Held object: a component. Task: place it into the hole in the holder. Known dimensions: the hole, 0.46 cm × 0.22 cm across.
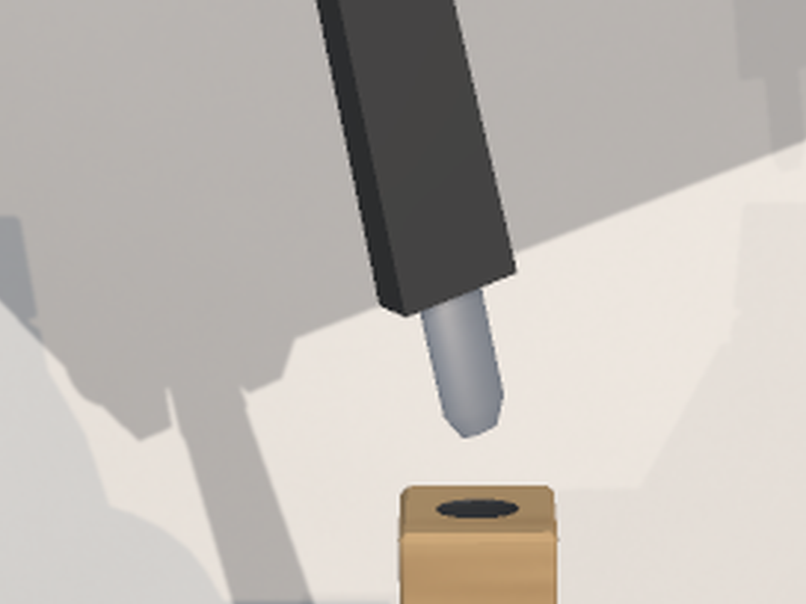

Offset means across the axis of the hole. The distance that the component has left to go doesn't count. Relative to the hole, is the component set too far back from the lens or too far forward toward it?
Too far back from the lens, 4.5 mm.

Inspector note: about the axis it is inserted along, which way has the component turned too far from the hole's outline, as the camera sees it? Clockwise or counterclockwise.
counterclockwise

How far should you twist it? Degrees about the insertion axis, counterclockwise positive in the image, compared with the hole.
-31

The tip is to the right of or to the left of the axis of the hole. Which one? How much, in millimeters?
right, 0.2 mm

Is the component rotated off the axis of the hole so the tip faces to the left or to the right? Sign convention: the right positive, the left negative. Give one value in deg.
+11
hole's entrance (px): (477, 508)
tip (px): (479, 430)
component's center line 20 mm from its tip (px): (404, 91)
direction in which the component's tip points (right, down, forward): [0.19, 0.85, 0.50]
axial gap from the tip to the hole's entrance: 2.8 mm
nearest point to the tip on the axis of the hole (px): (477, 464)
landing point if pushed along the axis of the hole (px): (479, 473)
